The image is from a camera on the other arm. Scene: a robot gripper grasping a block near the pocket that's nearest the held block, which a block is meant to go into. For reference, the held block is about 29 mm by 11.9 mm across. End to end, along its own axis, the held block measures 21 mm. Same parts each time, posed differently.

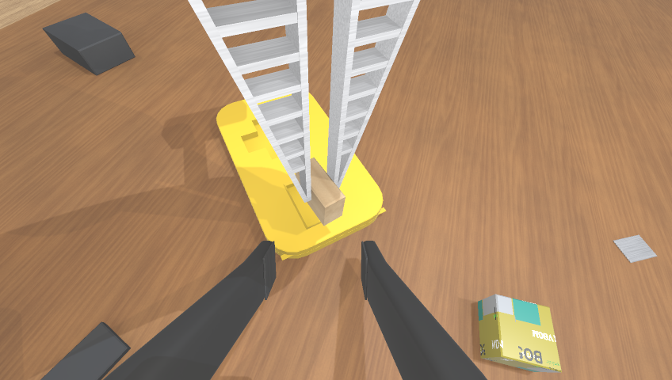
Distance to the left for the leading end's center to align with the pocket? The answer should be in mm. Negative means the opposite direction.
6.1
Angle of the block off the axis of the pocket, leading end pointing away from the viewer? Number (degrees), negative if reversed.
0
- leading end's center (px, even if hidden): (318, 201)
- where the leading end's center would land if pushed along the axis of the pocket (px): (318, 218)
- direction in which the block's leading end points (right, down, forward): [-0.08, 0.55, 0.83]
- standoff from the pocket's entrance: 20.2 mm

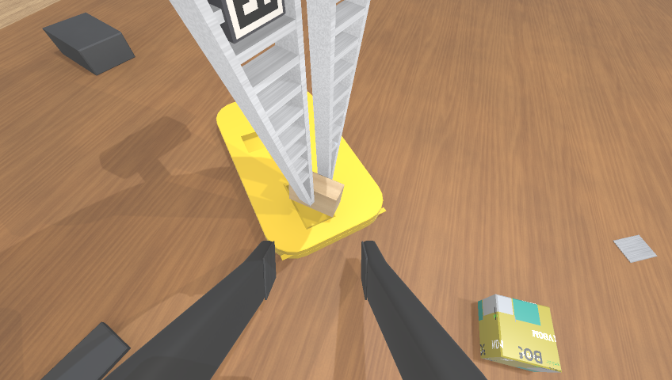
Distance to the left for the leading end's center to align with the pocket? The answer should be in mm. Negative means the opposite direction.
4.0
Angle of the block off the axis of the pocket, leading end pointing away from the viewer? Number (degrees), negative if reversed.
-1
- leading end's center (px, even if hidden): (314, 201)
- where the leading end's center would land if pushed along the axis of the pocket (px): (314, 206)
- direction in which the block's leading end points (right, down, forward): [-0.13, 0.56, 0.82]
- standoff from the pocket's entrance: 6.0 mm

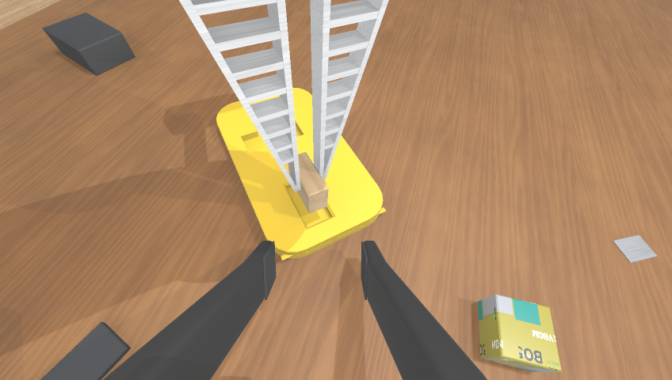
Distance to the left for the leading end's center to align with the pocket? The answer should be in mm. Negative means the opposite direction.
0.0
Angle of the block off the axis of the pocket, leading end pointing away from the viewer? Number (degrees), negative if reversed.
0
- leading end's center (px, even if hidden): (308, 192)
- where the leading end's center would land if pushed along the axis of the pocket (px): (308, 199)
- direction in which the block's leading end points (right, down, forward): [-0.06, 0.55, 0.84]
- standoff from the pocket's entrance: 8.8 mm

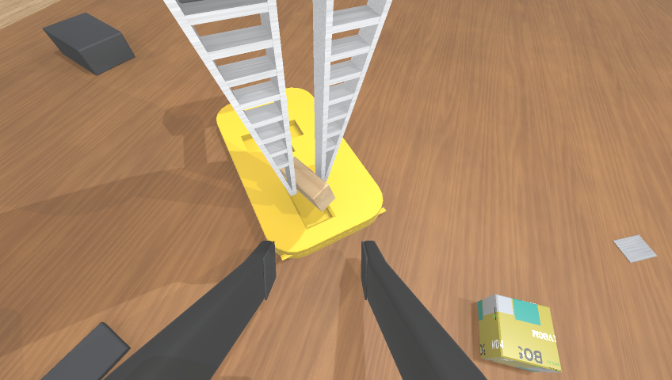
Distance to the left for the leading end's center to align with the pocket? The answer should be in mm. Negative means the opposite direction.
3.2
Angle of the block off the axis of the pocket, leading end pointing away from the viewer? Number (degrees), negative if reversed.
8
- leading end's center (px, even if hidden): (313, 191)
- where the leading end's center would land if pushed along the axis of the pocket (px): (313, 197)
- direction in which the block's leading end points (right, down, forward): [0.18, 0.41, 0.90]
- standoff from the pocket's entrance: 7.5 mm

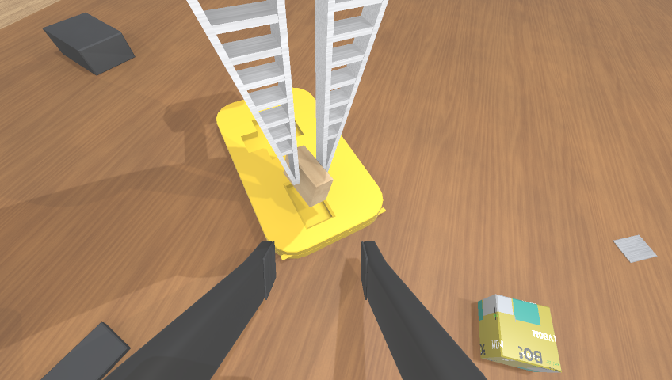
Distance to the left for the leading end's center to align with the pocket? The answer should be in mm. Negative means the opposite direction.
-2.2
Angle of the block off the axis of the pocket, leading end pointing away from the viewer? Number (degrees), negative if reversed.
-4
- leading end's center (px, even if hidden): (304, 186)
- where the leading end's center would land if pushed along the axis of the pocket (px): (304, 197)
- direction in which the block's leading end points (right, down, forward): [-0.25, 0.60, 0.76]
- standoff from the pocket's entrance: 12.6 mm

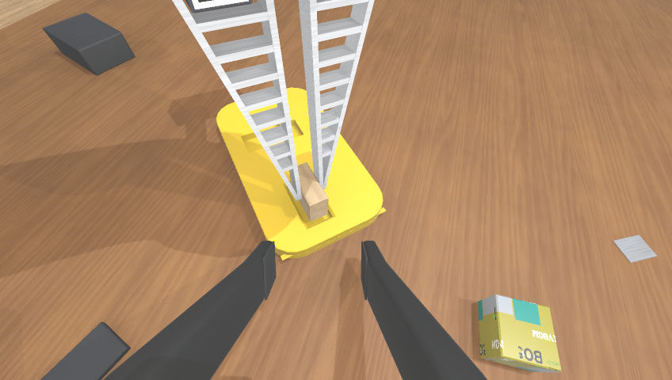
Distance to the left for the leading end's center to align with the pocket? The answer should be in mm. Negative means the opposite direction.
0.4
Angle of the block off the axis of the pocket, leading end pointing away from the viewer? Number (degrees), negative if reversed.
0
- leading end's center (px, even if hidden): (309, 200)
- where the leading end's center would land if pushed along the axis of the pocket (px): (309, 200)
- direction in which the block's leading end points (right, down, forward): [-0.06, 0.55, 0.84]
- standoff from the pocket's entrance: 0.2 mm

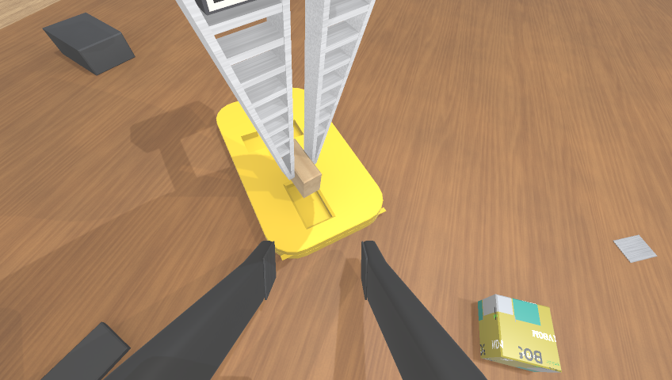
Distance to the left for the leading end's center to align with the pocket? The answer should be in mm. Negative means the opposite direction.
-4.7
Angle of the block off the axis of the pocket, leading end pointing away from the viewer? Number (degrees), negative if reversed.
6
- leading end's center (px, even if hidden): (299, 177)
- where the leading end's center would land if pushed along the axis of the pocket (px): (300, 184)
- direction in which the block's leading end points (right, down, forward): [-0.12, 0.45, 0.88]
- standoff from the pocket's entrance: 8.5 mm
